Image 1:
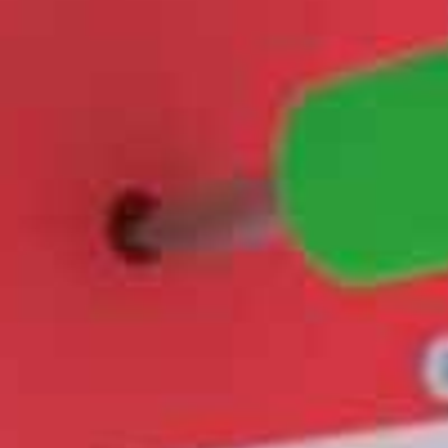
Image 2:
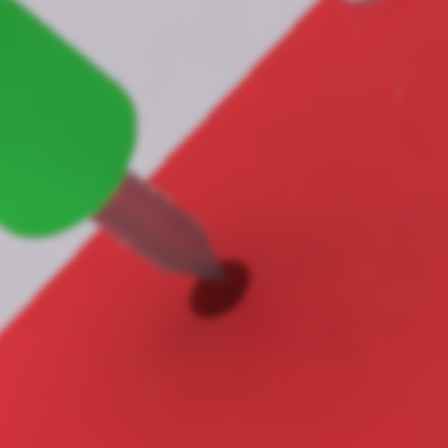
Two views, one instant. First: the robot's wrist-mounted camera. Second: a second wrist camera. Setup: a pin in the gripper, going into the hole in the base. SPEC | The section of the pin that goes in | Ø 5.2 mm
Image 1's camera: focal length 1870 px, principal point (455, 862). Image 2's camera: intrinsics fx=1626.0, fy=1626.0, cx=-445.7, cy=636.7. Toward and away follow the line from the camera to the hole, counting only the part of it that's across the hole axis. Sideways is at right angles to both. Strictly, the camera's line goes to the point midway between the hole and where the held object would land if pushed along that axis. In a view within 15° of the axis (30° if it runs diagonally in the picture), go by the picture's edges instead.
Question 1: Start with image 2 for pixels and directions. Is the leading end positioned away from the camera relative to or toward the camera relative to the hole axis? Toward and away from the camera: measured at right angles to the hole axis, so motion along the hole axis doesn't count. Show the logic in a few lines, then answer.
Image 2: leading end at (220, 276), hole at (219, 288)
Image 1: leading end at (131, 238), hole at (137, 227)
Let g be the gap along the axis, d the offset away from image 2's camera, and s the offset downward in image 2
s ≈ -0.9 mm
In image 2 it looks 0.7 mm out along the axis: 0.7 g + 0.71 d = 0.7
In image 1 it looks 0.9 mm across the axis (down is positive): 1.0 d - 0.05 s = 0.9
Solving: g = 0.1 mm, d = 0.9 mm
=> Away

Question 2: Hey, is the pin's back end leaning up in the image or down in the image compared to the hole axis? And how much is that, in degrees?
Down, 3°

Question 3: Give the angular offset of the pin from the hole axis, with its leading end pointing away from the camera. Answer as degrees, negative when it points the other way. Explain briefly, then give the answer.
Leading end at (220, 276)
30 mm back along its center line: (37, 141)
If it were straight, that would be at (24, 105)
The difference has a component of 30.3 px toward the camera
At about 7.41 px/mm, that's 30.3 / 7.41 = 4.1 mm
Its back end leans asin(4.1 / 30) = 8° that way, so its leading end points away from the camera
=> 8
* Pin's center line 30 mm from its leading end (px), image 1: (378, 175)
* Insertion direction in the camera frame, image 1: [-0.69, -0.22, 0.69]
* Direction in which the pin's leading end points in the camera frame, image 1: [-0.71, -0.08, 0.70]
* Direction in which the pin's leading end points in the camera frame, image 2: [0.75, 0.23, 0.62]
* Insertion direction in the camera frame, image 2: [0.76, 0.35, 0.55]
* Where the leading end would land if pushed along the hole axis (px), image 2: (221, 277)
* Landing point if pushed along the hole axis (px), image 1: (129, 238)
